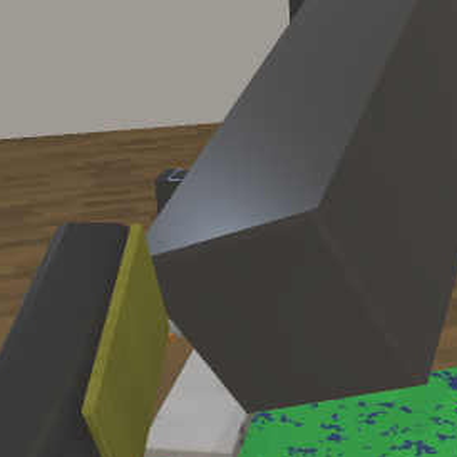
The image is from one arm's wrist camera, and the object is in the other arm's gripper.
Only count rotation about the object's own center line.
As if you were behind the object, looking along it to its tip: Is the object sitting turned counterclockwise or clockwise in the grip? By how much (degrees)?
clockwise, 29 degrees
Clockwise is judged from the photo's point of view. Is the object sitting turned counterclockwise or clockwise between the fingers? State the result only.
counterclockwise
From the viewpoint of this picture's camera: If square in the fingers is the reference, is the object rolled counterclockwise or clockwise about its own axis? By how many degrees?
counterclockwise, 29 degrees
